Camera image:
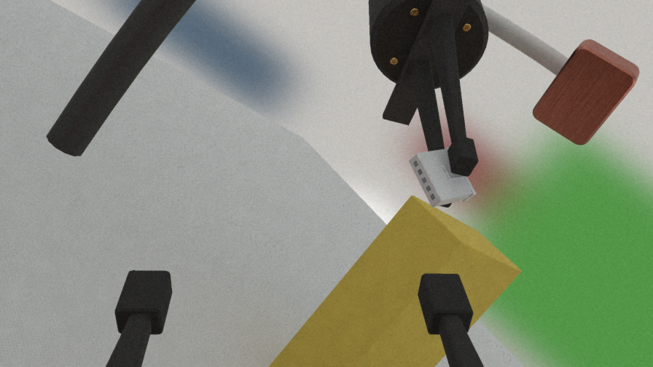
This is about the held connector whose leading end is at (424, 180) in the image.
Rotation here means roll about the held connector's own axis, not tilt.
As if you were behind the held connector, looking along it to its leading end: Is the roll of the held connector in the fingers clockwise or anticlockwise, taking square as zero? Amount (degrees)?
16.4 degrees anticlockwise

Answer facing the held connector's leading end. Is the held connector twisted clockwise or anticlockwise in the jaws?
clockwise

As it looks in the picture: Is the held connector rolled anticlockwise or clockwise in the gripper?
clockwise

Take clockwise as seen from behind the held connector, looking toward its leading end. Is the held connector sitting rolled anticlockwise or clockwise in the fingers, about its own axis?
anticlockwise
